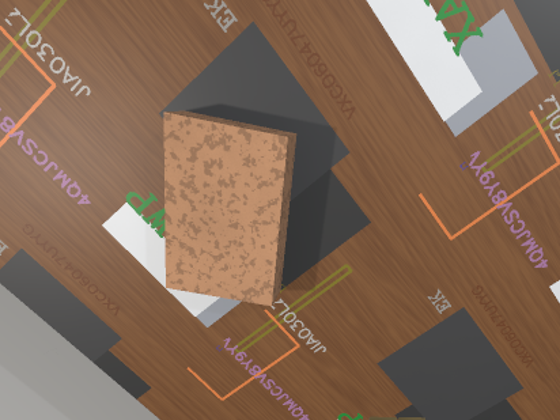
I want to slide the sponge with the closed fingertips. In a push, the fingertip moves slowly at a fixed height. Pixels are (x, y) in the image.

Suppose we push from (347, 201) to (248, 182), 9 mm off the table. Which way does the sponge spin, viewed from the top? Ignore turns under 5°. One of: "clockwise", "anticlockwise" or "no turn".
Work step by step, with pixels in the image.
In the image, it goes mostly left.
The center of mass is at (229, 212).
The push's line passes above the center of mass.
Pushing left, above the center of mass, turns it counterclockwise.
Answer: anticlockwise
